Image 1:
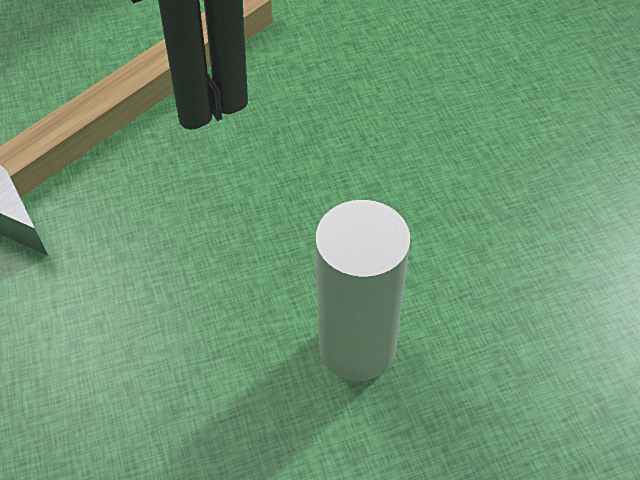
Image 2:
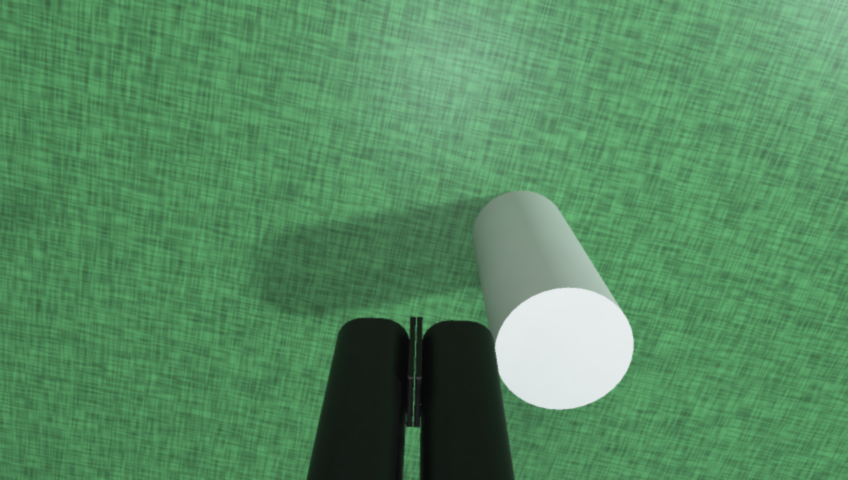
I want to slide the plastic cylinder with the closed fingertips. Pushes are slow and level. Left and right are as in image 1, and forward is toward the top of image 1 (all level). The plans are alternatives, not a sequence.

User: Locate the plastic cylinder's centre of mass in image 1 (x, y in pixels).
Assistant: (360, 297)

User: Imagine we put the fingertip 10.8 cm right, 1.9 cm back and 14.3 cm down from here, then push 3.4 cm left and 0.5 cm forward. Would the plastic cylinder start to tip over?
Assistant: No.

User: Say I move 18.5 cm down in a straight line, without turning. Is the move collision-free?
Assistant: No.

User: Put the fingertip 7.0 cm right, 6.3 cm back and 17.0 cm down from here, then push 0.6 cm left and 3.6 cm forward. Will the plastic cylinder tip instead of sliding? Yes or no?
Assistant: No
